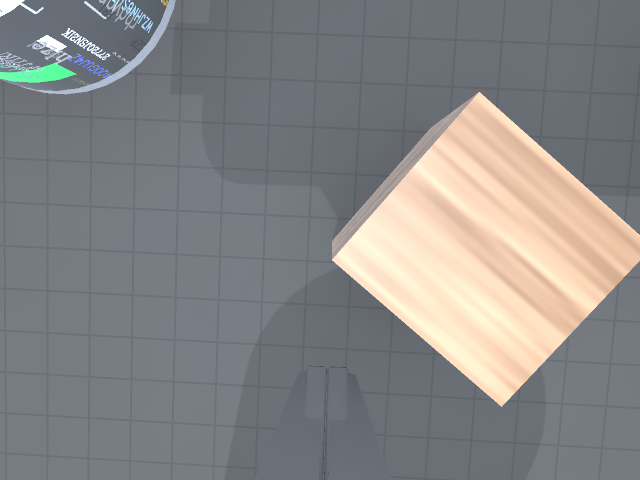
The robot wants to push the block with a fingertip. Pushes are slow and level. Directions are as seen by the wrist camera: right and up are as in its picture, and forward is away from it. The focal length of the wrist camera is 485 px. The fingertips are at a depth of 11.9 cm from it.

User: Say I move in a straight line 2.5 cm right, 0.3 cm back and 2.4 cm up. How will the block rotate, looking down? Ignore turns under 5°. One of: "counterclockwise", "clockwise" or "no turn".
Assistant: no turn

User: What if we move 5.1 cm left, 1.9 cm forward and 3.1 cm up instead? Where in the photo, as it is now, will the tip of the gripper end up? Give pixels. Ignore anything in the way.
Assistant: [148, 247]

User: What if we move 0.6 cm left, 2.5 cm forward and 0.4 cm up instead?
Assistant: [305, 337]

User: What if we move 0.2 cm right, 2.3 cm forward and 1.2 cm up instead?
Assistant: [333, 313]

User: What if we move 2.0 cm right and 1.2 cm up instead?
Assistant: [409, 326]
